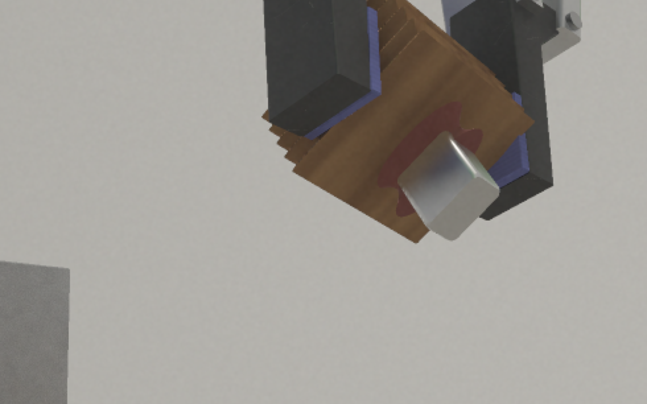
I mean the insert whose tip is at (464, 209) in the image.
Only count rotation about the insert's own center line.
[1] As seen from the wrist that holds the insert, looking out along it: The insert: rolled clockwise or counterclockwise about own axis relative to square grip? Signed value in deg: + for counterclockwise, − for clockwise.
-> +8
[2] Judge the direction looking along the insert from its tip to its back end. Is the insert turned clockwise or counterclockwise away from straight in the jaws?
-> Clockwise
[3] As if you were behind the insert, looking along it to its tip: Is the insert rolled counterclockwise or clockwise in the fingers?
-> Counterclockwise
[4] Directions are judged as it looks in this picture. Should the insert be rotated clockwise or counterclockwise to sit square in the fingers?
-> Counterclockwise
